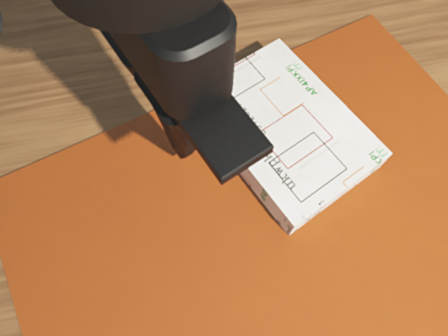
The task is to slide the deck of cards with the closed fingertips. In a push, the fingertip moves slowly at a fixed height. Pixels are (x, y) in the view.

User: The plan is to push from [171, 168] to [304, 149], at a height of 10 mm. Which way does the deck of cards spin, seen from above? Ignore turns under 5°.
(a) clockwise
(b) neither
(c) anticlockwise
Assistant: c
